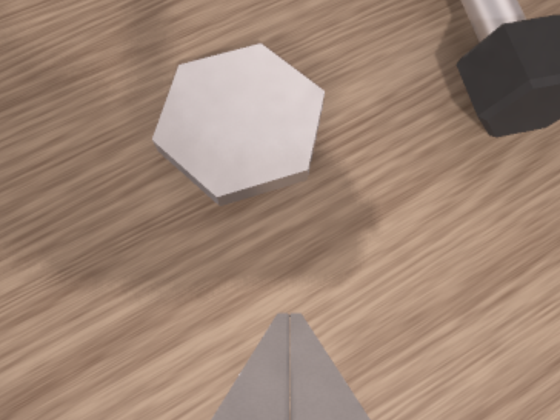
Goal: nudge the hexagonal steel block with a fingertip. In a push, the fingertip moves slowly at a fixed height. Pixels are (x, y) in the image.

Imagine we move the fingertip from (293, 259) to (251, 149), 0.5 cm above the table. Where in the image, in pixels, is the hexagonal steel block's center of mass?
(241, 121)

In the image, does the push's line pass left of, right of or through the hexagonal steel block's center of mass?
Through it

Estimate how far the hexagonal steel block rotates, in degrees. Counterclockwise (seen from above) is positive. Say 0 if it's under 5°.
0
